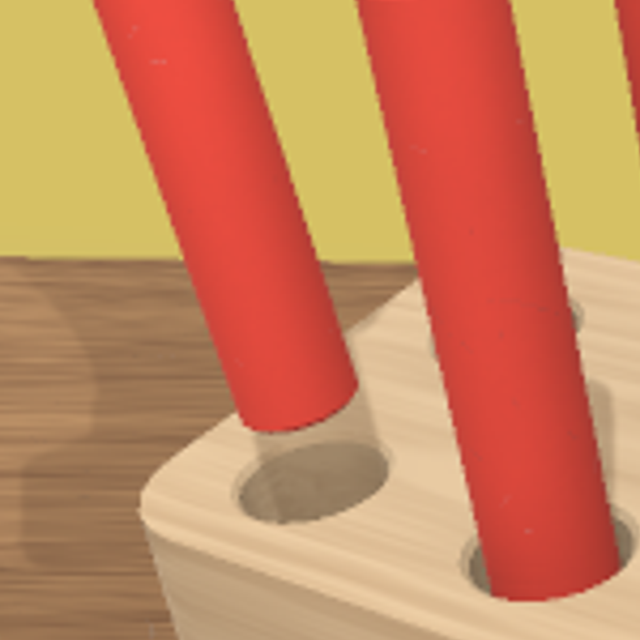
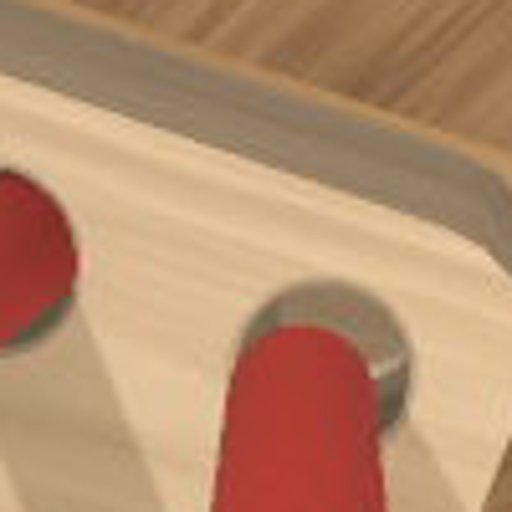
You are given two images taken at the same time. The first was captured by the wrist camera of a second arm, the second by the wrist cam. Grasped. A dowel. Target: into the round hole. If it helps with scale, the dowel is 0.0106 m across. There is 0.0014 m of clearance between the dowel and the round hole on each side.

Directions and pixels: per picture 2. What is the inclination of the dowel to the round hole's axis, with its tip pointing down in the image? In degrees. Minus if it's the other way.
-3
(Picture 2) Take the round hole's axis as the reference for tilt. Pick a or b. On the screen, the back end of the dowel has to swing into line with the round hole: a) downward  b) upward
b
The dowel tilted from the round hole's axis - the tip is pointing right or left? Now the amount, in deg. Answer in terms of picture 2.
6 degrees left
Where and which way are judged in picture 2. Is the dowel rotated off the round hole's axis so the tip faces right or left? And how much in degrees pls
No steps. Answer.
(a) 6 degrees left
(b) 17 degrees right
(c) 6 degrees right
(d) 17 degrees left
a
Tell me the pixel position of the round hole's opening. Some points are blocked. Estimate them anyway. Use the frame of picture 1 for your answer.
(312, 476)
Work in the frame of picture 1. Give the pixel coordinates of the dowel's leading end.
(301, 406)
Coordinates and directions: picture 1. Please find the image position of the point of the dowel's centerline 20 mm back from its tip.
(228, 193)
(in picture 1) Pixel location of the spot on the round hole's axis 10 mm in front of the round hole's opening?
(285, 377)
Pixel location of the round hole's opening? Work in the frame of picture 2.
(320, 376)
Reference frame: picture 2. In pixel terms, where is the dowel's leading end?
(300, 397)
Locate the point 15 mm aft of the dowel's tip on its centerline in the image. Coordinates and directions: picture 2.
(299, 460)
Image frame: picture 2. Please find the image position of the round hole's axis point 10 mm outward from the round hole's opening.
(306, 406)
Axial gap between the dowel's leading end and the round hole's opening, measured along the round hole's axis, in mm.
7 mm
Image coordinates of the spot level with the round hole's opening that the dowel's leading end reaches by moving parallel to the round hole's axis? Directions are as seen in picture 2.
(310, 376)
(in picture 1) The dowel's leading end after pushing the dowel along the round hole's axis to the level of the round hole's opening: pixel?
(319, 476)
